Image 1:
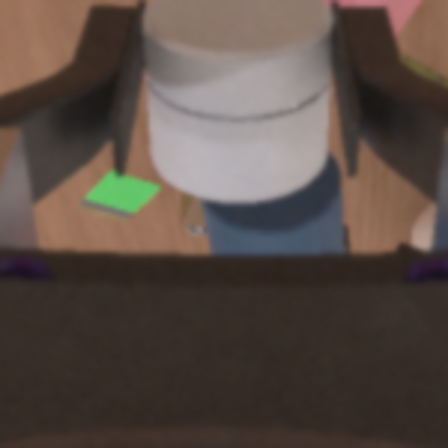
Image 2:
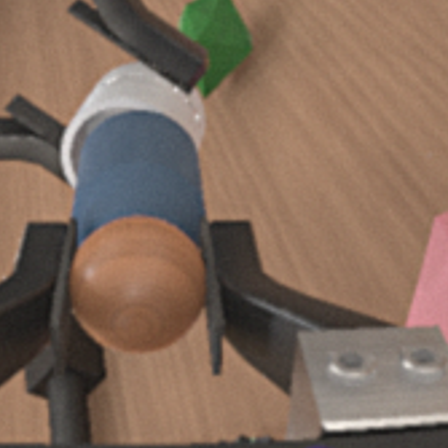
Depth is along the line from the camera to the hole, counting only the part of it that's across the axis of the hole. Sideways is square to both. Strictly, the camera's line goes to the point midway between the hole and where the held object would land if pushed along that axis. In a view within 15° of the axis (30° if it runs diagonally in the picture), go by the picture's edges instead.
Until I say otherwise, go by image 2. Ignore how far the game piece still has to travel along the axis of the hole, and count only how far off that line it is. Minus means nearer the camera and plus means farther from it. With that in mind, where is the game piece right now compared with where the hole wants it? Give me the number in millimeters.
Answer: -4.5 mm

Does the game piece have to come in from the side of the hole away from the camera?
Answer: No

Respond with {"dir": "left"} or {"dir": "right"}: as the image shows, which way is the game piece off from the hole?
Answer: {"dir": "right"}

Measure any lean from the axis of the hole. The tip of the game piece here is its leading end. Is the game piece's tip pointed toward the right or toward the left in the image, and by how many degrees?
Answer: Toward the left, 10°

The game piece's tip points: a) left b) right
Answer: a
